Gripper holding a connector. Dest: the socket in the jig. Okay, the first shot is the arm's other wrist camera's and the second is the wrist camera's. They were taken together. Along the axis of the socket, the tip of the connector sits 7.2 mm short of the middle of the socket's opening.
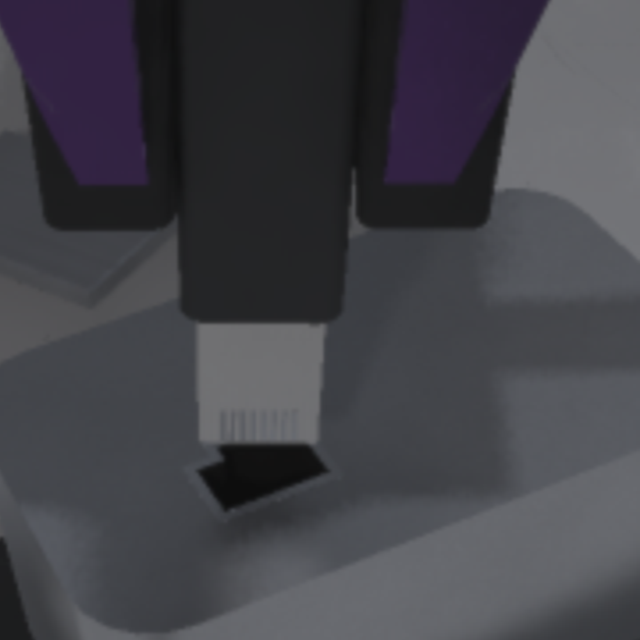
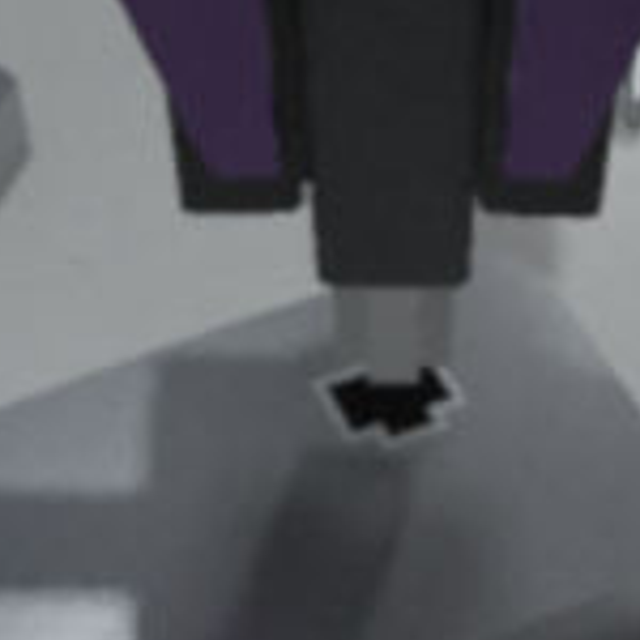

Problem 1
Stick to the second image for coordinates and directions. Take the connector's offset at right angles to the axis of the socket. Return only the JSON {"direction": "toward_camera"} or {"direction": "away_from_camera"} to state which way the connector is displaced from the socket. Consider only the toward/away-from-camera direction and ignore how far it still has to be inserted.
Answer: {"direction": "away_from_camera"}
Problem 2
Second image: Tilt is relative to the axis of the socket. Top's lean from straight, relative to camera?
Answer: 2° toward the camera.
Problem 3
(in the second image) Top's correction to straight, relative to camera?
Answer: 2° away from the camera.
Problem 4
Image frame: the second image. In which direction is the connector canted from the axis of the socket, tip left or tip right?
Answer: Right
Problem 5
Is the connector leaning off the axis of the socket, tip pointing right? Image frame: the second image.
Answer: Yes
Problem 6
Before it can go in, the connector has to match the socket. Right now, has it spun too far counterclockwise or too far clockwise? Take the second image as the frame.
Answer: clockwise
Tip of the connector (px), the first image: (258, 422)
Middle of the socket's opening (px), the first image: (262, 471)
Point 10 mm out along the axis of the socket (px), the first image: (258, 392)
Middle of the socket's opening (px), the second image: (389, 392)
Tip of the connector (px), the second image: (394, 342)
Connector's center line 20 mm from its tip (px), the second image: (393, 209)
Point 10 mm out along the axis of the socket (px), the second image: (394, 332)
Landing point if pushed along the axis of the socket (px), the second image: (390, 384)
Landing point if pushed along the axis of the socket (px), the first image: (261, 478)
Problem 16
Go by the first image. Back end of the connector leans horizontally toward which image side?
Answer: Right
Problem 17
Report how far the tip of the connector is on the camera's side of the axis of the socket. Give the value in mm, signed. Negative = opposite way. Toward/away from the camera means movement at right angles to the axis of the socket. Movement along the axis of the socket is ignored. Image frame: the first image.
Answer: +1.0
